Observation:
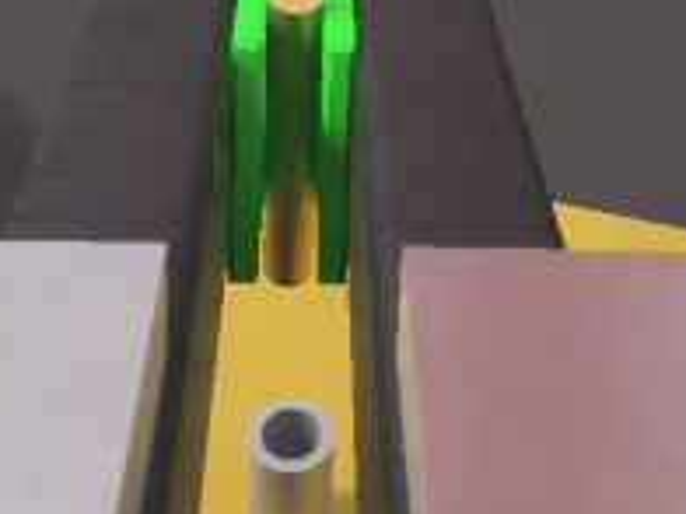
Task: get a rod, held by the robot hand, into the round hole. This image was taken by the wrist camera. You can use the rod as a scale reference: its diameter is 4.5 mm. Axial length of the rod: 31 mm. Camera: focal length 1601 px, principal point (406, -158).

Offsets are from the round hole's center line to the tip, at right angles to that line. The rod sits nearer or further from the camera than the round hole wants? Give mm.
Further, 3.4 mm.
